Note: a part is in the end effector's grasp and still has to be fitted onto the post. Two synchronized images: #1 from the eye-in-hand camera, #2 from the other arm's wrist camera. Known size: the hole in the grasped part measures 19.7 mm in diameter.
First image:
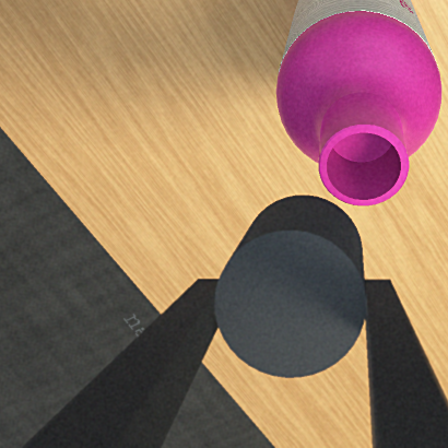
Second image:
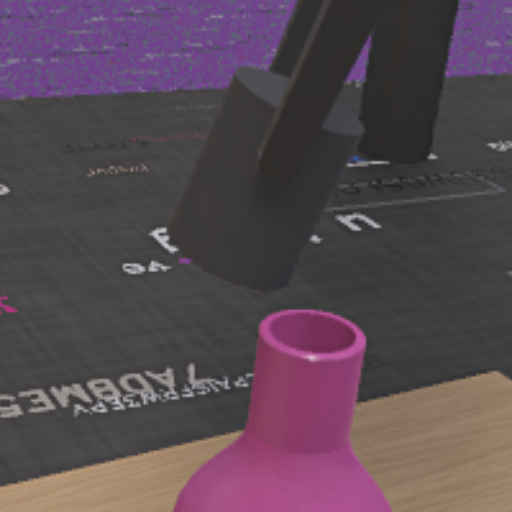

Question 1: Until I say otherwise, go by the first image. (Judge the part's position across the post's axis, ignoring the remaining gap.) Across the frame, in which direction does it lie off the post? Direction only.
left
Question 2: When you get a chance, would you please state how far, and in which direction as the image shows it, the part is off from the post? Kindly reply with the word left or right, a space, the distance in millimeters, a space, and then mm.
left 12.1 mm
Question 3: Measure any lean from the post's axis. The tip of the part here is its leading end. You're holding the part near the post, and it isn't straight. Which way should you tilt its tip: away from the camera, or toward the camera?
toward
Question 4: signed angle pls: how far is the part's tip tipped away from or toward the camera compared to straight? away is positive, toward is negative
+18°
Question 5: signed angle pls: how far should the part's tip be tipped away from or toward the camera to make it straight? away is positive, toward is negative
-18°
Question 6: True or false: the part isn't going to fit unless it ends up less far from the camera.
True
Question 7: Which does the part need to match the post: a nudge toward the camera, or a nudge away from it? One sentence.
It needs a nudge toward the camera.
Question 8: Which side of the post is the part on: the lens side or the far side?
the far side
